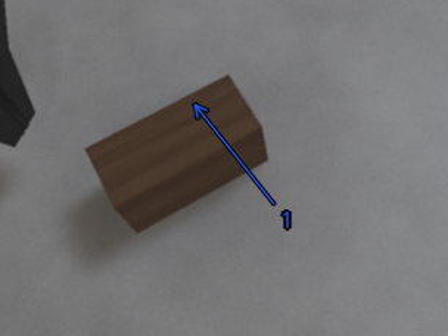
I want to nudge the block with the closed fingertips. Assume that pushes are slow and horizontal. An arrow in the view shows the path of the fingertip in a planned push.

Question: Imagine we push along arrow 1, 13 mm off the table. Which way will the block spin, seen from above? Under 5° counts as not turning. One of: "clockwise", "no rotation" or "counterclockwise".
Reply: counterclockwise
